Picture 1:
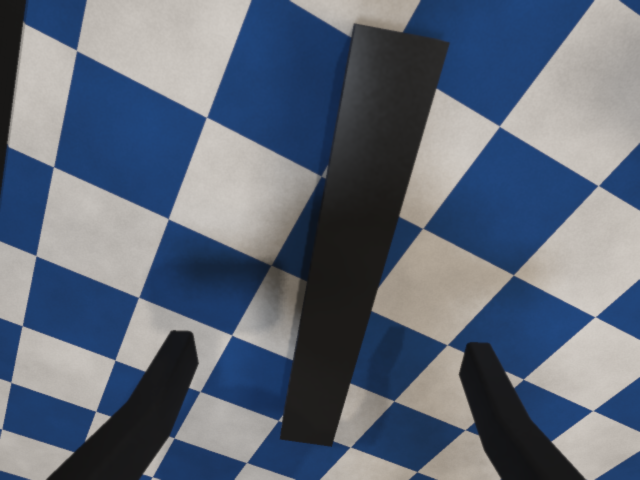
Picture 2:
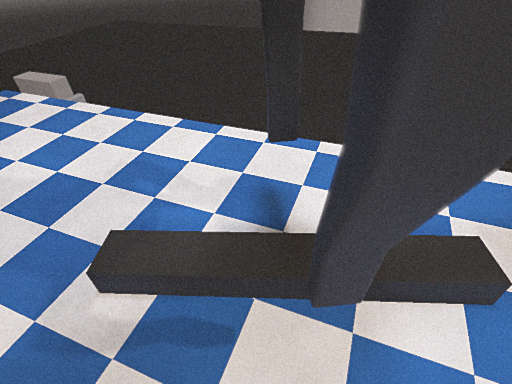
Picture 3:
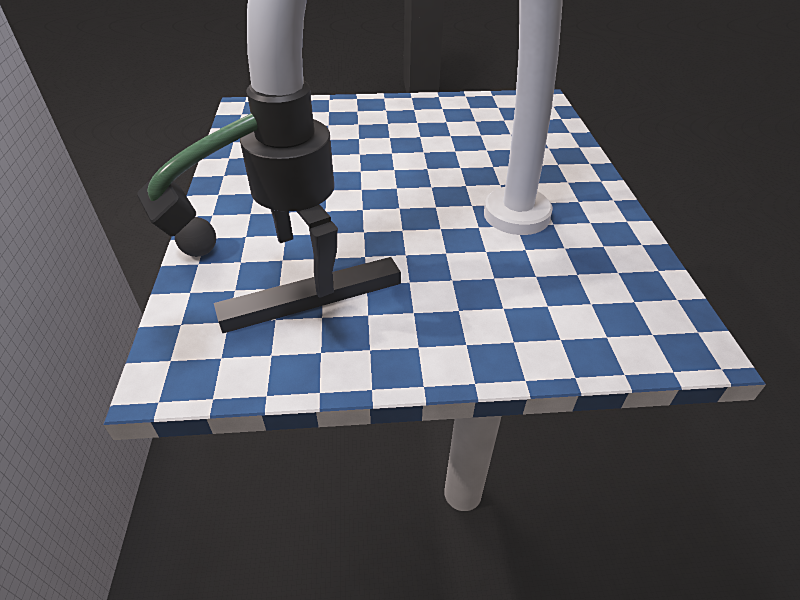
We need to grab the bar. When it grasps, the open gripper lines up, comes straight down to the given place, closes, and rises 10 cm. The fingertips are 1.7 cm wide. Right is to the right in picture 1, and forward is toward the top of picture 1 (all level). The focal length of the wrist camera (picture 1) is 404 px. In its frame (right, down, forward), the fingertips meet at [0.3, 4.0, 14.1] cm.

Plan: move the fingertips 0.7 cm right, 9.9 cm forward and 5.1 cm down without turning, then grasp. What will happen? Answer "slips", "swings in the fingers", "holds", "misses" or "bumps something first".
holds

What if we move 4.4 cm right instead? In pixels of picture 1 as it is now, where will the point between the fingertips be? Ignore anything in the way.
[455, 358]

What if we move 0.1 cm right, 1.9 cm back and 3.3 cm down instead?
[330, 331]
